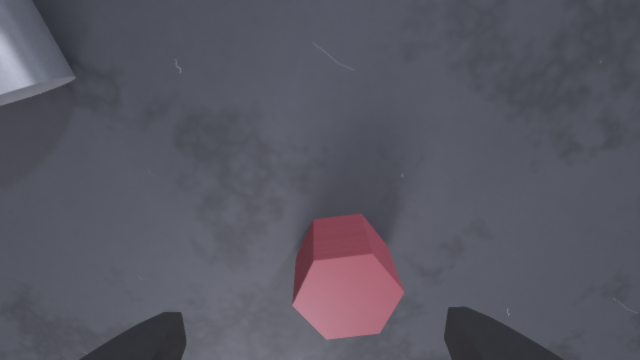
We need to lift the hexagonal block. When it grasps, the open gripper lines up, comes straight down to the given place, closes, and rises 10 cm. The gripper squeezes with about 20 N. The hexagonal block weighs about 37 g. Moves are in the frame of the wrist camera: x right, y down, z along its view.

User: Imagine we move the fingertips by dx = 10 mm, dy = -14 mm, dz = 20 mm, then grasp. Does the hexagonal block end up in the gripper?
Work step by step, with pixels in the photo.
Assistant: Open fingertips: (222, 277) and (452, 273)
Their height above the table: 12 mm
Way in: clear.
The fingers overlap it by 21 mm from their tips.
Width at the pads: 42 mm
Once gripped, the pads press on it head-on.
Weight: about 37 g
Center of mass: (344, 273), 5 mm horizontally from the middle of where it's gripped
The pads can hold that.
Answer: Yes

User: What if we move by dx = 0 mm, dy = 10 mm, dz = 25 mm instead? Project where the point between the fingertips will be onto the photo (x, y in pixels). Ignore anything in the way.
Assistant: (316, 324)
